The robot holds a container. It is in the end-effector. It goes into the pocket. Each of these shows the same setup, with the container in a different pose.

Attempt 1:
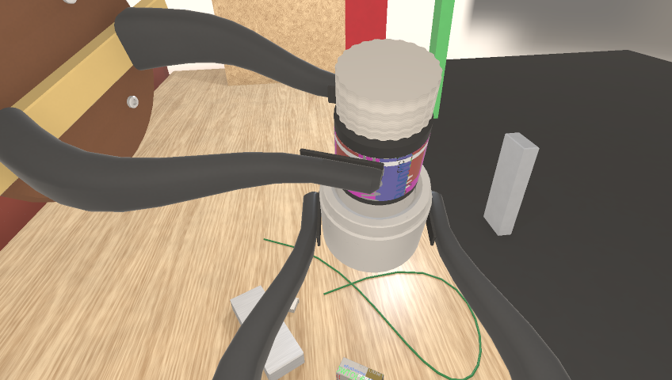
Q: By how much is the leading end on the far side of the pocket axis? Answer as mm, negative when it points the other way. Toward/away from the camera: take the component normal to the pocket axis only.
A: -3.6
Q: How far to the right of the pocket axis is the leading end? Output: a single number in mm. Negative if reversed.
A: -0.2
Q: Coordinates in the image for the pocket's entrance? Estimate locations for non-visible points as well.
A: [376, 180]
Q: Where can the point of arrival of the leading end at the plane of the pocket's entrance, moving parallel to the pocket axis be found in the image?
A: [375, 188]

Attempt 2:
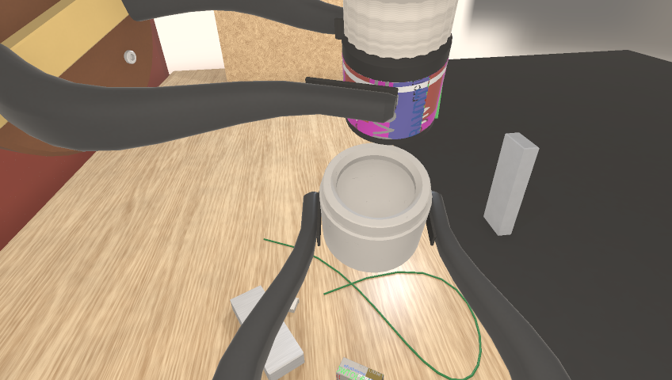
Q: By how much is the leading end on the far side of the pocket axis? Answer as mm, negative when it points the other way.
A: +5.5
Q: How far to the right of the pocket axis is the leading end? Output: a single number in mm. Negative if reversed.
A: +1.6
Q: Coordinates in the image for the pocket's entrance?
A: [376, 180]
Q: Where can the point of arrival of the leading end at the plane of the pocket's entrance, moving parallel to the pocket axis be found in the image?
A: [382, 169]
